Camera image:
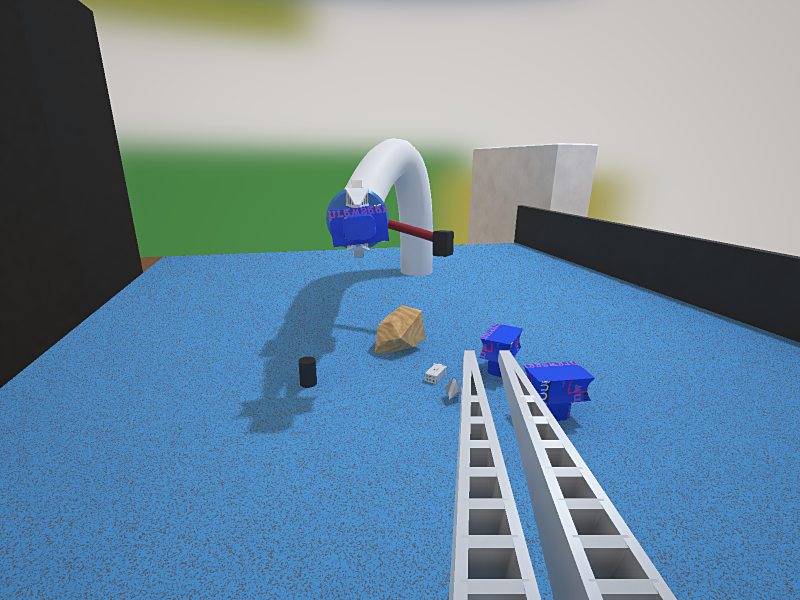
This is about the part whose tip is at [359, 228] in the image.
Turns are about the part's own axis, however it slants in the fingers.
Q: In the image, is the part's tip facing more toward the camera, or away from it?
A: toward

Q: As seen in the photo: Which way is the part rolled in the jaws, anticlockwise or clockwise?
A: anticlockwise

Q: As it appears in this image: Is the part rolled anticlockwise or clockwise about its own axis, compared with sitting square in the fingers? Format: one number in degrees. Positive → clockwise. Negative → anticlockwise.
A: -6.3

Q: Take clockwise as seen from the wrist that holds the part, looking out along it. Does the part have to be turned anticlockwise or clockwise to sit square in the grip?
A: anticlockwise
